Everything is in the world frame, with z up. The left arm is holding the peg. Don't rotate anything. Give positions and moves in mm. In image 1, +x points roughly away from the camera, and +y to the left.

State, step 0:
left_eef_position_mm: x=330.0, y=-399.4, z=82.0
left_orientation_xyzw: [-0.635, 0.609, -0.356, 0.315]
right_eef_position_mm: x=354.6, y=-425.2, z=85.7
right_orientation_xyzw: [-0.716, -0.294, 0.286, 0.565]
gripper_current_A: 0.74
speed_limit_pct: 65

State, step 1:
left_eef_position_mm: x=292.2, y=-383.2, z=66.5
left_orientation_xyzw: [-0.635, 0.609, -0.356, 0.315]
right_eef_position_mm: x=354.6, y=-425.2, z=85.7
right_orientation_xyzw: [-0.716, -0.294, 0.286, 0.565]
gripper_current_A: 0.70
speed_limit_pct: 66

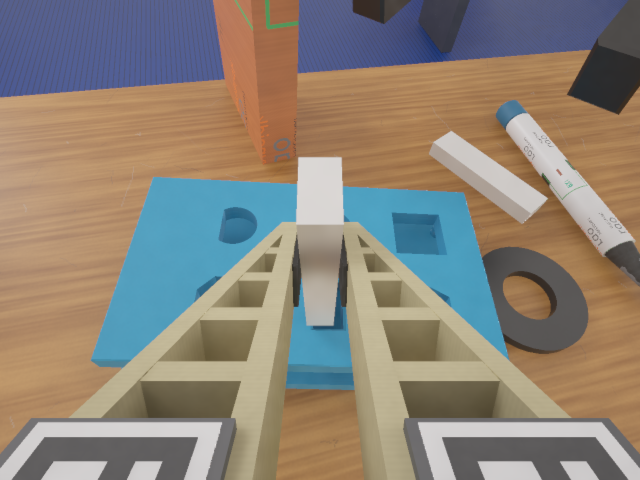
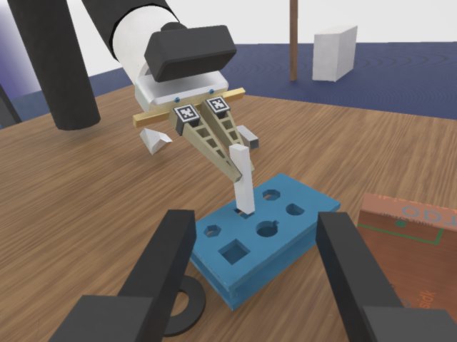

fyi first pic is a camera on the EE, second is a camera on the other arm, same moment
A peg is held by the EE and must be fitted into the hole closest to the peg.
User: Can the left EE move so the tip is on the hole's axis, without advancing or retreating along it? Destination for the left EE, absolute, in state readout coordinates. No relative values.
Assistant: x=292.3, y=-385.8, z=66.5
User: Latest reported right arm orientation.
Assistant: [-0.716, -0.294, 0.286, 0.565]
